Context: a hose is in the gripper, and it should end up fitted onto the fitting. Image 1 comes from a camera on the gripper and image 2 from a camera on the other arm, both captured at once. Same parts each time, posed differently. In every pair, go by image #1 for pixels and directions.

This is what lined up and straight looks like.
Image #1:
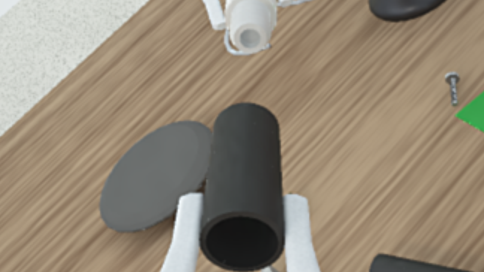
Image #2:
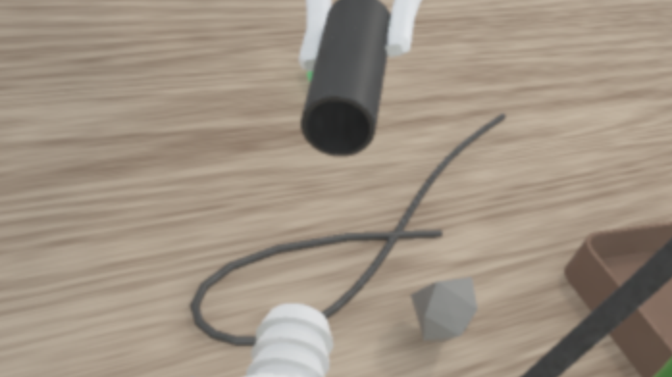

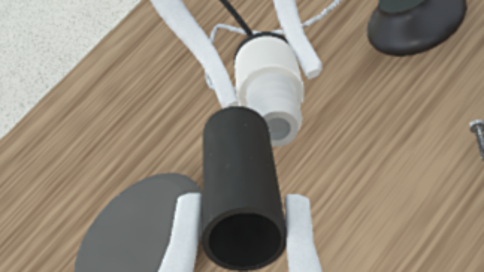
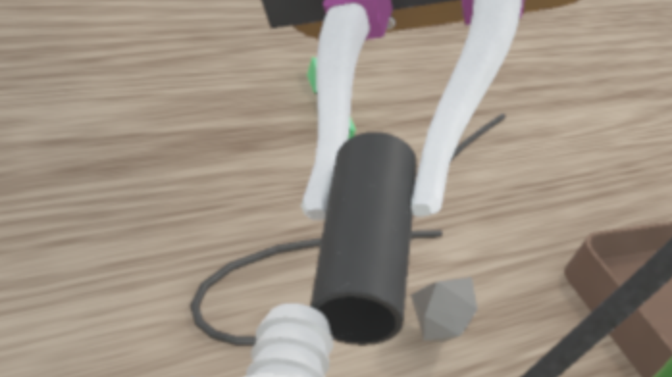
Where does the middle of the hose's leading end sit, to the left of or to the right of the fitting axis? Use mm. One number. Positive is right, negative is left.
-13.4

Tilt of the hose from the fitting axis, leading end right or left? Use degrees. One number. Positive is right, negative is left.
-0.6

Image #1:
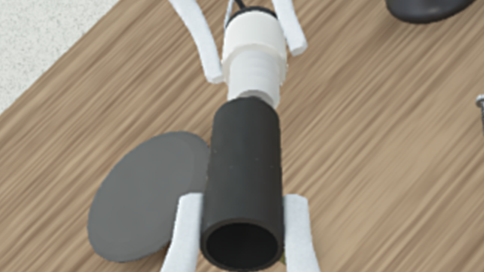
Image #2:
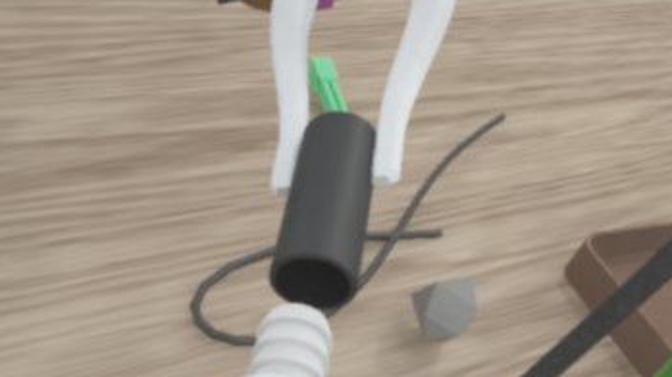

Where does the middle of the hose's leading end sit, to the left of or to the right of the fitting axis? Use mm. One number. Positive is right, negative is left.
-2.2

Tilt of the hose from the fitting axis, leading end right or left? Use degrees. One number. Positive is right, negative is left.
0.0

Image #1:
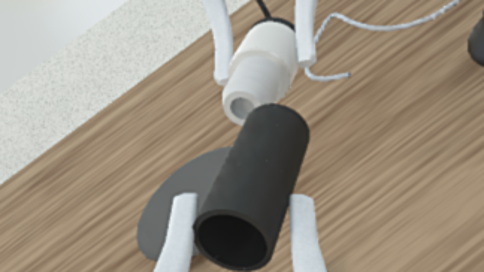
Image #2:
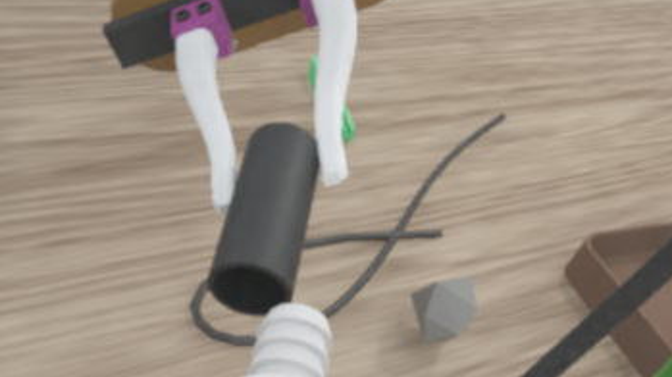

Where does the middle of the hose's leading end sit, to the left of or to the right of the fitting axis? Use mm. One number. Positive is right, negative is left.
13.5

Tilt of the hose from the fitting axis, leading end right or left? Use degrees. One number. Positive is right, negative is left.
0.2
